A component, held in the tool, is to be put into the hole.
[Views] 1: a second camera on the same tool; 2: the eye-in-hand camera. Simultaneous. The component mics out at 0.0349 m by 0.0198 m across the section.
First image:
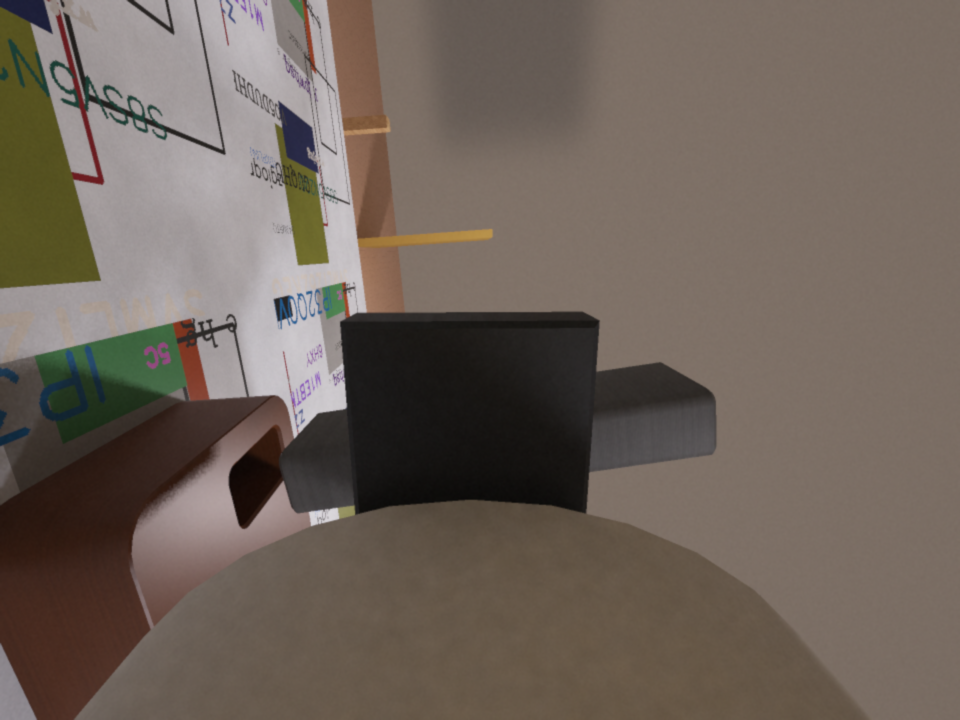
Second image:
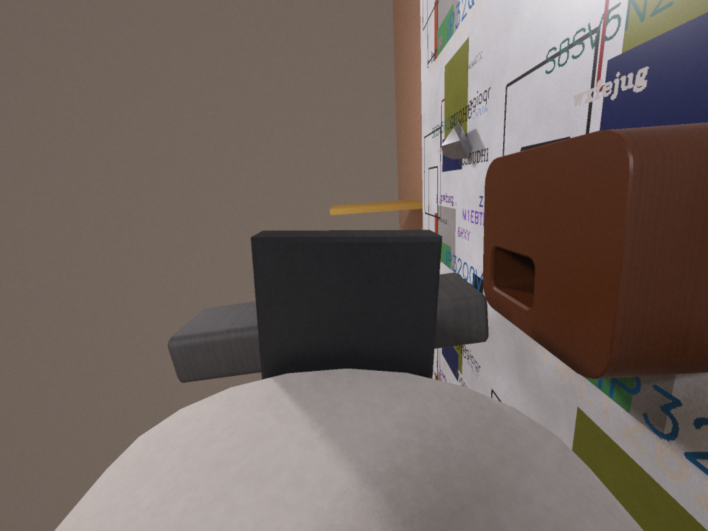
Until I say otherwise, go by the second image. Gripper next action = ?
Swing the component's back end 4° toward the top of the picture, pivoting on its tip. Move the component 10.9 mm toward the top of the picture and 5.8 mm to the far side. Then slide it straight in.
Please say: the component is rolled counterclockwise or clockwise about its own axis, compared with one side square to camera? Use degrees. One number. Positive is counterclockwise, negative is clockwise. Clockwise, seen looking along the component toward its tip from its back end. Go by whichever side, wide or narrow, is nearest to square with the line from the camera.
-24
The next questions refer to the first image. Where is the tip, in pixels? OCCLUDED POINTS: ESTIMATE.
(306, 459)
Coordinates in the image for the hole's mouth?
(262, 472)
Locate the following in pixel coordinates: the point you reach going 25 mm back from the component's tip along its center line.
(384, 447)
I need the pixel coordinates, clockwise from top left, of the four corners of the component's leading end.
(317, 414), (328, 459), (292, 513), (277, 458)
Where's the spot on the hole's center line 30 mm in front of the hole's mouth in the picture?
(349, 466)
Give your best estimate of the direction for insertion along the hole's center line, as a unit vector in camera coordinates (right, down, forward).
[-1.00, 0.07, 0.01]
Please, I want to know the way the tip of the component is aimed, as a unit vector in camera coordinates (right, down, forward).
[-0.99, 0.15, 0.03]
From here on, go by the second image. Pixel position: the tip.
(471, 303)
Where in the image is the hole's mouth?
(509, 275)
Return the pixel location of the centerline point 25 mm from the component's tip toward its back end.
(411, 311)
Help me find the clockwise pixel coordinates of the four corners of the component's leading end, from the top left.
(456, 273), (486, 297), (489, 340), (459, 308)
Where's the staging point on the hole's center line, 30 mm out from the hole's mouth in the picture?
(440, 279)
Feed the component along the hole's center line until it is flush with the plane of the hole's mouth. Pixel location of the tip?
(519, 300)
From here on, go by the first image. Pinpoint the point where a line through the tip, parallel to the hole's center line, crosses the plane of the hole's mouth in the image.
(243, 463)
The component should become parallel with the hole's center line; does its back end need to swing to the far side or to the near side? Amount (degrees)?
far side, 2°
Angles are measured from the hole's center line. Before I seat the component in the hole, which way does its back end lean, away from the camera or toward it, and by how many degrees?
Toward the camera, by 2 degrees.
